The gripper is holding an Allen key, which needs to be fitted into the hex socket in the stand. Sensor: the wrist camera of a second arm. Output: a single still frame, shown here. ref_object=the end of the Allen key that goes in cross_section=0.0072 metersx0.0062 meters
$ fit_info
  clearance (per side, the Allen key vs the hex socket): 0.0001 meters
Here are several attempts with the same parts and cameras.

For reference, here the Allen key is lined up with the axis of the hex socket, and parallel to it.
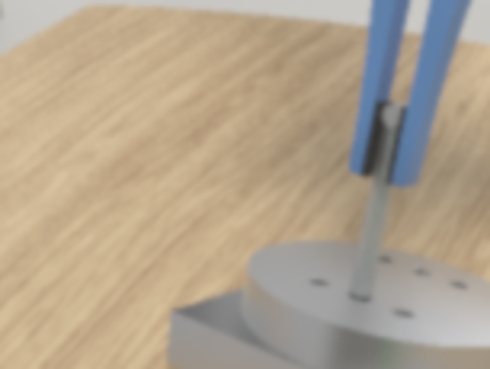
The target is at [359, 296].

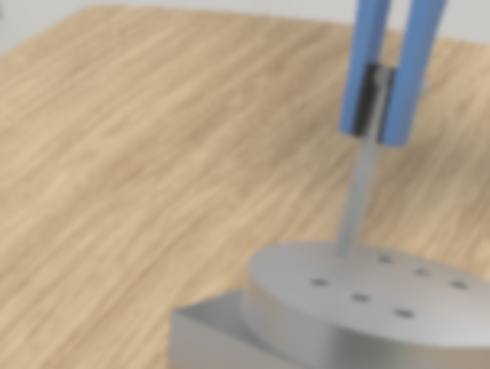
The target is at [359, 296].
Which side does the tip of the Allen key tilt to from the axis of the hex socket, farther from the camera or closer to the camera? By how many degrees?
5 degrees closer
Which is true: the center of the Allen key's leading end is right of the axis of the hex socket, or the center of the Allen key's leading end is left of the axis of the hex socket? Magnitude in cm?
0.77 cm left
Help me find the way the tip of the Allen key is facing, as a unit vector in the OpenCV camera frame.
[-0.26, 0.93, 0.26]

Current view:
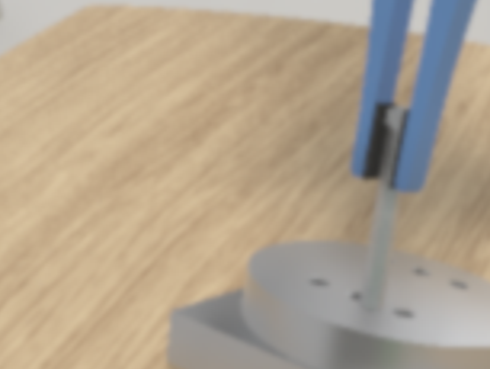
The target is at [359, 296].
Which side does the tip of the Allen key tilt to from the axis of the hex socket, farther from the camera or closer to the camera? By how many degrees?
6 degrees closer
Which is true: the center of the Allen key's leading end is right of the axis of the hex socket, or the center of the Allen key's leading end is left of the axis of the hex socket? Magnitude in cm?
0.39 cm right
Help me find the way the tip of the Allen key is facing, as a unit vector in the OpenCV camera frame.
[-0.16, 0.96, 0.24]

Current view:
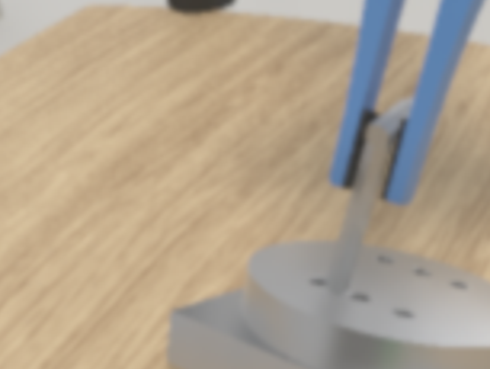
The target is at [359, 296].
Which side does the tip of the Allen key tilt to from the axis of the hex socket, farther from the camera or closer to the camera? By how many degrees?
22 degrees farther
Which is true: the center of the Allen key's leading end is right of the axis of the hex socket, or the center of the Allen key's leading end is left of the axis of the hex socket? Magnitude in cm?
0.76 cm left
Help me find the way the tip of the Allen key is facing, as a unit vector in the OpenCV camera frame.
[-0.25, 0.71, 0.66]

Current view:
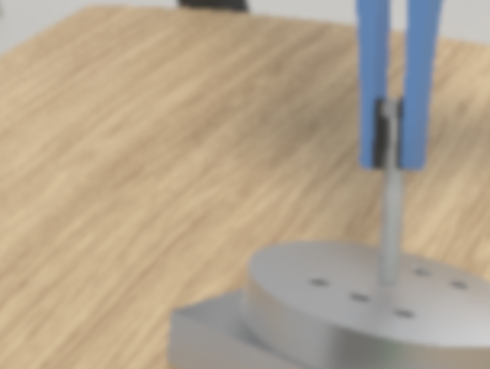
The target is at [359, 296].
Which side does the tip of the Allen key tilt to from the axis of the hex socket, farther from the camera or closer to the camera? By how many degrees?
12 degrees closer
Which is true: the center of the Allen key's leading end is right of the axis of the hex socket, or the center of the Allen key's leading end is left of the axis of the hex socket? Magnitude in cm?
0.81 cm right
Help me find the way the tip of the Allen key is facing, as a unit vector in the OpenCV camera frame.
[-0.04, 0.99, 0.14]

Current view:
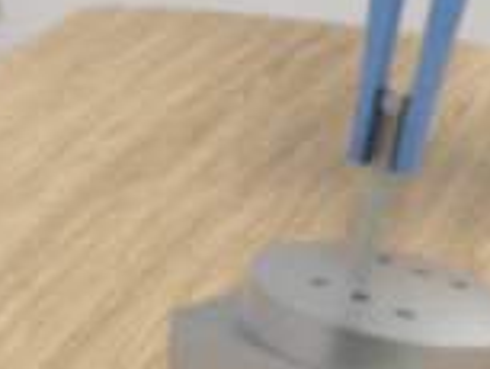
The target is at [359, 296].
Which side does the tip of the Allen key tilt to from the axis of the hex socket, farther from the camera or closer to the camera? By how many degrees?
2 degrees farther
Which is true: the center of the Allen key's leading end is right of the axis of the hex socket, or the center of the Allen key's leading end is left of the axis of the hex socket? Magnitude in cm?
0.14 cm left
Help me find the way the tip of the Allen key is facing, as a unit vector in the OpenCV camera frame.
[-0.21, 0.91, 0.37]
